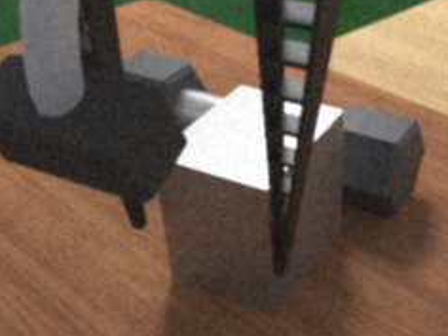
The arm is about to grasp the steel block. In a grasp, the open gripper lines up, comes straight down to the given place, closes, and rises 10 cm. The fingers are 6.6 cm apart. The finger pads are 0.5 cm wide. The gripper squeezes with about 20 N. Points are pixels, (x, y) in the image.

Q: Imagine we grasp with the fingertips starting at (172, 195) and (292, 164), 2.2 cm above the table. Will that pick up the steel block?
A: No
